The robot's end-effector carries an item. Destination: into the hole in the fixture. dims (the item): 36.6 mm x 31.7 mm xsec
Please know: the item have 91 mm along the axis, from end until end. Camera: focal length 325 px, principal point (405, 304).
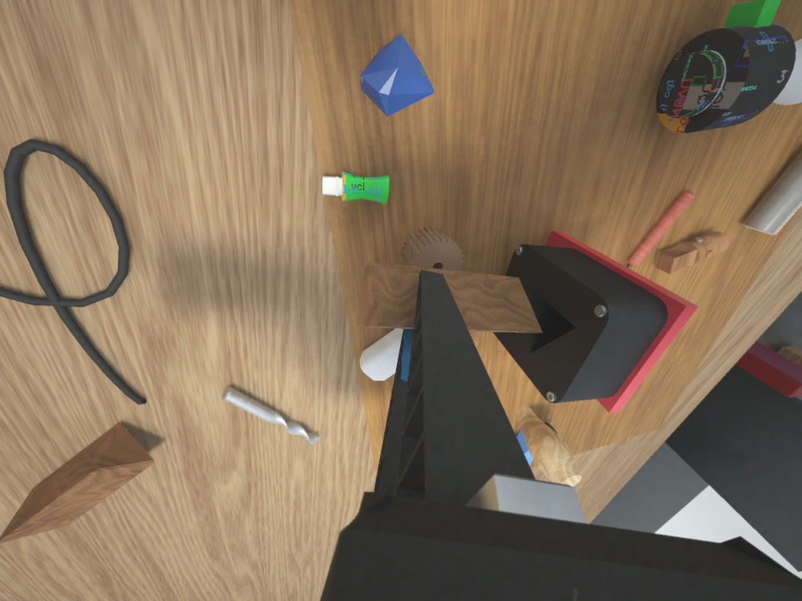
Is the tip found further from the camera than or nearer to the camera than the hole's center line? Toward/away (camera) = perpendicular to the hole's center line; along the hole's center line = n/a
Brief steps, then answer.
Tip at (520, 314), hole at (544, 323)
Gap along the axis ≈ 9.3 mm
Pushed straight in, it lands at (534, 314)
Its miss has a component of 10.6 px further from the camera
Scale that way ≈ 1.23 px/mm
Offset = 10.6 / 1.23 = 8.6 mm
Answer: Further
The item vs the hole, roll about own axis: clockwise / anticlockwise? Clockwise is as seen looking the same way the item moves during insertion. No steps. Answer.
Clockwise
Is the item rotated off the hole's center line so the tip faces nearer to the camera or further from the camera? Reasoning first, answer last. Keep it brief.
If it were straight, the item would be seen about 52° from end-on
It's seen about 51° from end-on
Its tail end leans 52 - 51 = 1° nearer to the camera, so its tip points further from the camera
Answer: Further
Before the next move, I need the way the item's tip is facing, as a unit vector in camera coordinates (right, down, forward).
[0.94, 0.06, 0.34]
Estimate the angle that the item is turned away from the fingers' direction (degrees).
74
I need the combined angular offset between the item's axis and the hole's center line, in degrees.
3
